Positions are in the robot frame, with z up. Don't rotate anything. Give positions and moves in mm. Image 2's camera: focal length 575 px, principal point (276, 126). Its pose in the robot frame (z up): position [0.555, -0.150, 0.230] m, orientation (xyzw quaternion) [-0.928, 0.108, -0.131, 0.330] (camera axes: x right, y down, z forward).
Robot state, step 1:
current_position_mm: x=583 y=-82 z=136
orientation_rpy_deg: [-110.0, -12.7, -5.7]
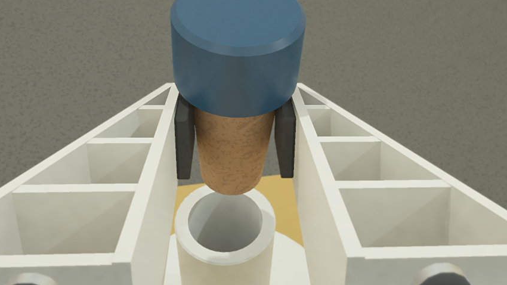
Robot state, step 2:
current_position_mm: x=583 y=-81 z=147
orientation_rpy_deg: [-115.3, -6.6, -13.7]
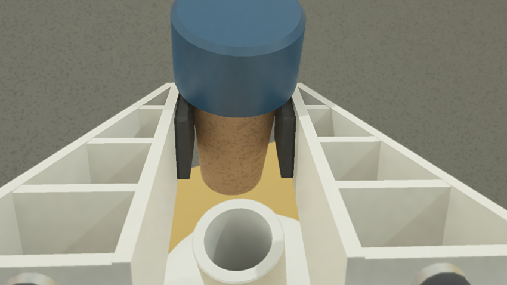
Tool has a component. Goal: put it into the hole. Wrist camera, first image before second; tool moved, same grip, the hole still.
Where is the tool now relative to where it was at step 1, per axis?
x=0 y=1 z=11
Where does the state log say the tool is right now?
x=583 y=-81 z=147
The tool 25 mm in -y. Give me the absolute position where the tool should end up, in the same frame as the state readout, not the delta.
x=583 y=-106 z=147
